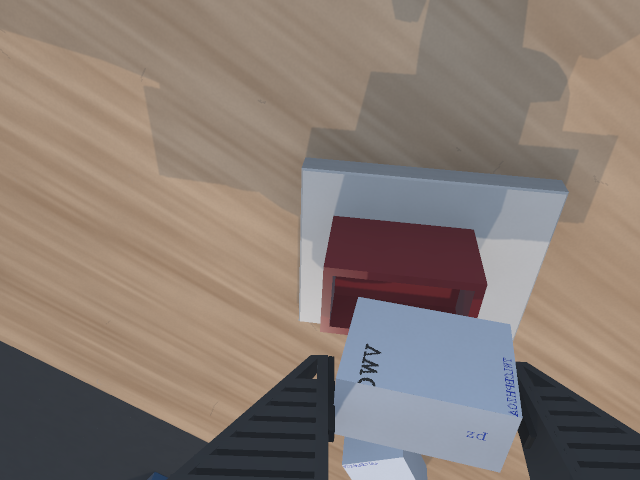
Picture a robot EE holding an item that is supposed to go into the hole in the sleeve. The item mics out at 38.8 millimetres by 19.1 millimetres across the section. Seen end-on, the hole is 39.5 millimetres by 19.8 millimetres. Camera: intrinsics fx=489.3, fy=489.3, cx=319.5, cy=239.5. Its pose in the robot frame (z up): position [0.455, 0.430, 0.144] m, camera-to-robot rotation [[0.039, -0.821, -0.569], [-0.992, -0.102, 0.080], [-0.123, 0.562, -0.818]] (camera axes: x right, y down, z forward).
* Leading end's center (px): x=426, y=337
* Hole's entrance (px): x=398, y=309
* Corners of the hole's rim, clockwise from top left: x=332, y=275, x=475, y=291, x=460, y=341, x=329, y=326
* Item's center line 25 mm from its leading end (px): x=420, y=412
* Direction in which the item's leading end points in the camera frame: [0.23, -0.52, 0.82]
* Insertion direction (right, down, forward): [0.12, -0.56, 0.82]
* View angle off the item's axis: 43°
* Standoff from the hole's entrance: 11.1 mm
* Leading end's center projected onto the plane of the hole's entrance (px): x=424, y=309
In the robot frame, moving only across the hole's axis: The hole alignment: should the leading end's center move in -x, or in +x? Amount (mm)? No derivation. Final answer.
-x, 1.4 mm
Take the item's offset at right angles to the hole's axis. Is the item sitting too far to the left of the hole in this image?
No
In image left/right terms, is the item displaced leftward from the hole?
No
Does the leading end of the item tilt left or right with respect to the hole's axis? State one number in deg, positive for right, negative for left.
6
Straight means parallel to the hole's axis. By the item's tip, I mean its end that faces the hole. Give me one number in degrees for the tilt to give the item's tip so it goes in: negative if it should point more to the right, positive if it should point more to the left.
+6°
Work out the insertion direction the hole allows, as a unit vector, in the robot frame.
[0.00, 0.00, -1.00]
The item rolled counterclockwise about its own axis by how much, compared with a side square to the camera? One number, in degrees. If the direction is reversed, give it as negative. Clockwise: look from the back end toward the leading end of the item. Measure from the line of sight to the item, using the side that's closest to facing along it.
-5
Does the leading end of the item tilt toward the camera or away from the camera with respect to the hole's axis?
Away
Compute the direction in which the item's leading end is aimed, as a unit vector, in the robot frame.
[-0.03, -0.11, -0.99]
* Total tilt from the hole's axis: 7°
